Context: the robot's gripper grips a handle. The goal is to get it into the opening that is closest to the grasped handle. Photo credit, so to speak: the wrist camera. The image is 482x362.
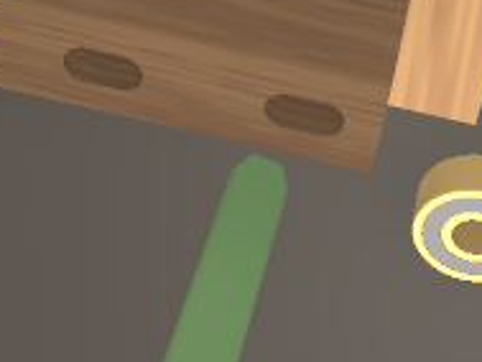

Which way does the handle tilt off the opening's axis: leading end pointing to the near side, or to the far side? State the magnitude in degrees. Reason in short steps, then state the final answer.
If it were straight, the handle would be seen about 46° from end-on
It's seen about 40° from end-on
Its tail end leans 46 - 40 = 6° to the near side, so its leading end points to the far side
So: Far side, 6 degrees

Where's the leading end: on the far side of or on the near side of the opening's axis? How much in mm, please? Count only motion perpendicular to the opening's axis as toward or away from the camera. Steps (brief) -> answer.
Leading end at (265, 163), opening at (304, 115)
Gap along the axis ≈ 13.6 mm
Pushed straight in, it lands at (284, 101)
Its miss has a component of 8.3 px to the near side
Scale that way ≈ 4.7 px/mm
Offset = 8.3 / 4.7 = 1.8 mm
So: Near side, 1.8 mm

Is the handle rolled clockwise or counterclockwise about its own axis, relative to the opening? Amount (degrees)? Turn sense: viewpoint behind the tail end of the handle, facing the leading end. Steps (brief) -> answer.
Across its leading end, its midline runs from (249, 156) to (281, 169)
Matched to the opening, that would run from (248, 159) to (282, 167)
So it's rolled about 10° clockwise
So: Clockwise, 10 degrees
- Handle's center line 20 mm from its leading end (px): (234, 258)
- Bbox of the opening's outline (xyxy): [264, 94, 344, 136]
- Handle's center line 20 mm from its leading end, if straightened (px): (232, 269)
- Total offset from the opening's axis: 4.0 mm
